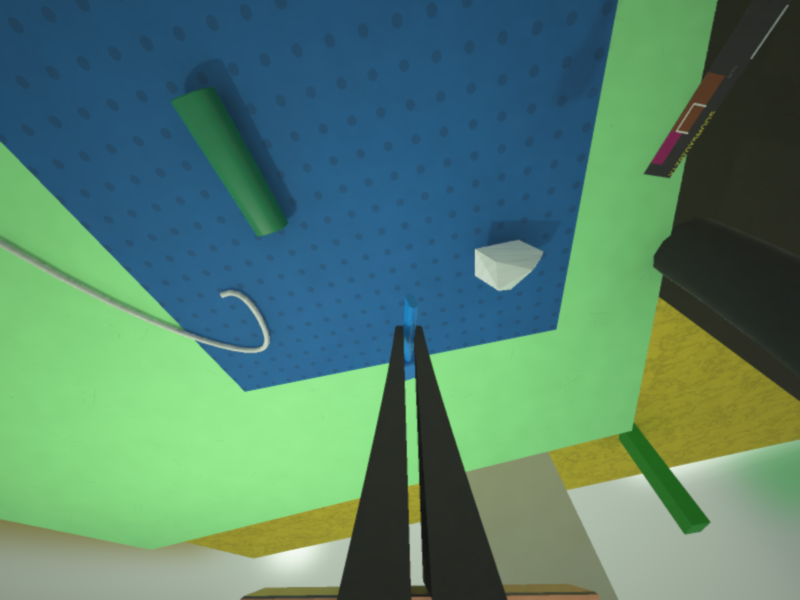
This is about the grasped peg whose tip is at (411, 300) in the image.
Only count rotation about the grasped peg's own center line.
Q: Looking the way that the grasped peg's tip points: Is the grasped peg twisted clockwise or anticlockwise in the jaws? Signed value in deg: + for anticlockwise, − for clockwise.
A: -19
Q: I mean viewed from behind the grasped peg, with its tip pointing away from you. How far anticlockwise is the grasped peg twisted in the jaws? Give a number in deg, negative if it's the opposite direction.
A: -19
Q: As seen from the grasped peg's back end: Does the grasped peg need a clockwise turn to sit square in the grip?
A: No
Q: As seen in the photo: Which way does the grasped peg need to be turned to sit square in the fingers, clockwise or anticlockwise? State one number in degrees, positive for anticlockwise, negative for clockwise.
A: -19
